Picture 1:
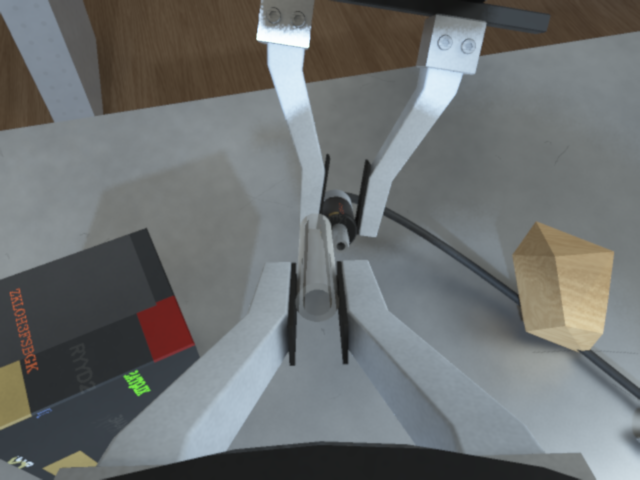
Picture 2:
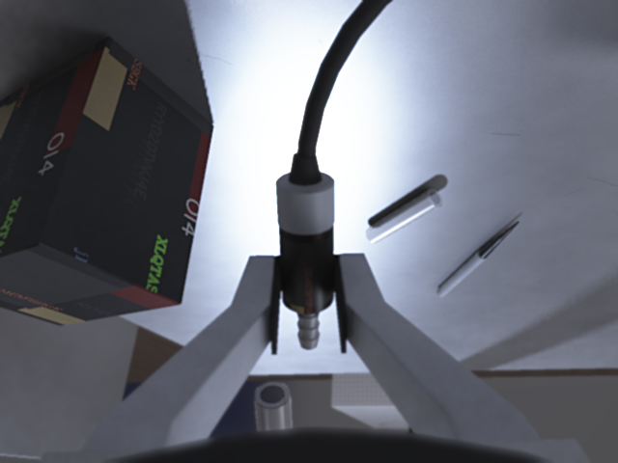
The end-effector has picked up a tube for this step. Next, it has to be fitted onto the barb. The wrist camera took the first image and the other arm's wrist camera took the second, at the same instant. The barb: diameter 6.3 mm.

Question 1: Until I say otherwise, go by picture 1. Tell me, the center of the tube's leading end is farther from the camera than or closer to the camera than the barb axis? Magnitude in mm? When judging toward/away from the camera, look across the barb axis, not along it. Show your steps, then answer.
Picture 1: leading end at [315, 227], barb at [340, 246]
Picture 2: leading end at [272, 394], barb at [308, 344]
Let g be the gap along the axis, d the offset away from picture 1's camera, and s the offset to the right in picture 1
s ≈ -7.9 mm
In picture 1 it looks -7.1 mm out along the axis: 0.37 g + 0.93 d + 0.06 s = -7.1
In picture 2 it looks 13.1 mm out along the axis: 0.76 g - 0.63 d + 0.15 s = 13.1
Solving: g = 9.7 mm, d = -11.0 mm
Answer: closer, 11.0 mm
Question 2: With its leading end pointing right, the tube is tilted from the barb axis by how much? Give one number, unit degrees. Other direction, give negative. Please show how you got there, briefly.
Leading end at [315, 227]
50 mm back along its center line: [317, 299]
If it were straight, that would be at [317, 299]
The difference has a component of 0.0 px left
At about 4.34 px/mm, that's 0.0 / 4.34 = 0.0 mm
Its back end leans asin(0.0 / 50) = 0° that way
Answer: 0
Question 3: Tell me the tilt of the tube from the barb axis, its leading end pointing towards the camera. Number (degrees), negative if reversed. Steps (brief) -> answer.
Leading end at [315, 227]
50 mm back along its center line: [317, 299]
If it were straight, that would be at [317, 299]
The difference has a component of 0.0 px farther from the camera
At about 3.89 px/mm, that's 0.0 / 3.89 = 0.0 mm
Its back end leans asin(0.0 / 50) = 0° that way
Answer: 0
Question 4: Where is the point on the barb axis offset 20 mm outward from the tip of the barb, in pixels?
[344, 269]
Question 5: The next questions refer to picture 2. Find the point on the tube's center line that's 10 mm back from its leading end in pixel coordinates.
[274, 420]
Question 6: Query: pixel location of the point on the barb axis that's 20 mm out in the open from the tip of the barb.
[309, 396]
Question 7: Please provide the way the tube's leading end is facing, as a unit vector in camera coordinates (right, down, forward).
[-0.02, -0.88, -0.47]
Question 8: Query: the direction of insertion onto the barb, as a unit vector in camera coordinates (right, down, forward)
[-0.02, -0.88, -0.47]
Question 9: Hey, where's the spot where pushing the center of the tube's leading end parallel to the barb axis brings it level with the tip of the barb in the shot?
[270, 367]
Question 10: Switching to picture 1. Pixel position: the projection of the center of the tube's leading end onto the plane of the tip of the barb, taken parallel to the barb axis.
[315, 218]
